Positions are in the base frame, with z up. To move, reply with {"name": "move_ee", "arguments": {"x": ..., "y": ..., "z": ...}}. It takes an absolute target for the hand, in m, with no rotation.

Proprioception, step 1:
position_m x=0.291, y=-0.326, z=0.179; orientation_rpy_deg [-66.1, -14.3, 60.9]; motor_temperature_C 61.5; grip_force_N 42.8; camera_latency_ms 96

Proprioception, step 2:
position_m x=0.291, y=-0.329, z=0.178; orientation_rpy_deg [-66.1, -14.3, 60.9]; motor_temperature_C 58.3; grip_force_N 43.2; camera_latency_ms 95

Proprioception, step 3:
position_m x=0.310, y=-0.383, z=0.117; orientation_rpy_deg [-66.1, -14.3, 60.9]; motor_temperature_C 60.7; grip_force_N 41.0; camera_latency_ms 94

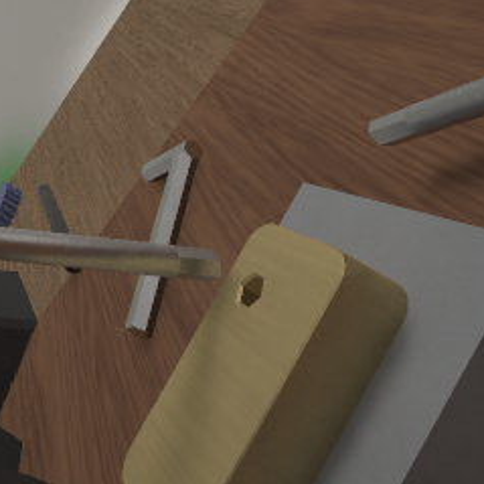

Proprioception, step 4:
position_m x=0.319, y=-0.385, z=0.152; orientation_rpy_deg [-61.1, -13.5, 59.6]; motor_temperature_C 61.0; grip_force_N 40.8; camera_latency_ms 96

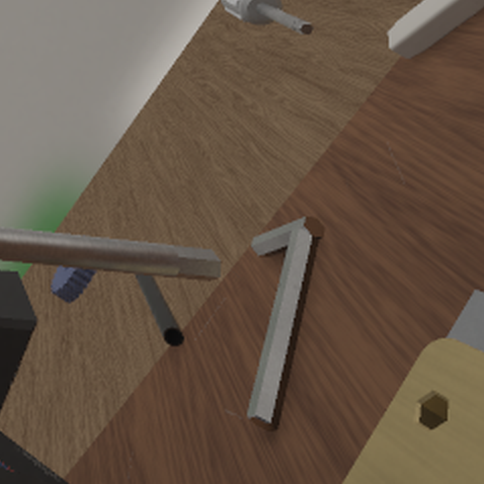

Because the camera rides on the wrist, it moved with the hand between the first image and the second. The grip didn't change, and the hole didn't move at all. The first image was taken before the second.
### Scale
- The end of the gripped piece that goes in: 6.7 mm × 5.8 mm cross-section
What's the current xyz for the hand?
x=0.319, y=-0.385, z=0.152
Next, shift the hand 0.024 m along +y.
{"name": "move_ee", "arguments": {"x": 0.319, "y": -0.361, "z": 0.152}}
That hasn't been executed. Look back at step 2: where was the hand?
x=0.291, y=-0.329, z=0.178
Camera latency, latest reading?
96 ms
